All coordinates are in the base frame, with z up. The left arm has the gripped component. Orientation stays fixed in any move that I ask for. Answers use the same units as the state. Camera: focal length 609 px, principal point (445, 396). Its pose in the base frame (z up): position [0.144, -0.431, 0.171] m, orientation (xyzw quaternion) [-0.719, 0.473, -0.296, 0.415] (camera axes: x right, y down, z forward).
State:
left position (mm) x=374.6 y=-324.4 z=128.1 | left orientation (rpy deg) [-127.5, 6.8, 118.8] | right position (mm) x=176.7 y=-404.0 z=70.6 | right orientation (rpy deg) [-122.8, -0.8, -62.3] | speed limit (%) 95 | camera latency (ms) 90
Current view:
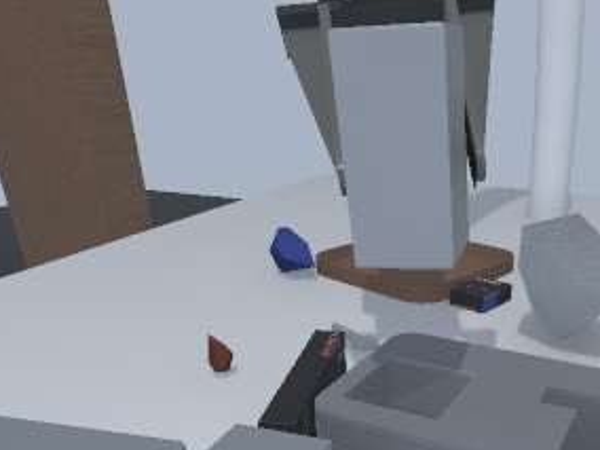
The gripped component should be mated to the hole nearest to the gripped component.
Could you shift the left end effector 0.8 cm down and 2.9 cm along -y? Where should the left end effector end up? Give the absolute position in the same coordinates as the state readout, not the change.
x=374.6 y=-353.4 z=120.1
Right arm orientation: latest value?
[-122.8, -0.8, -62.3]
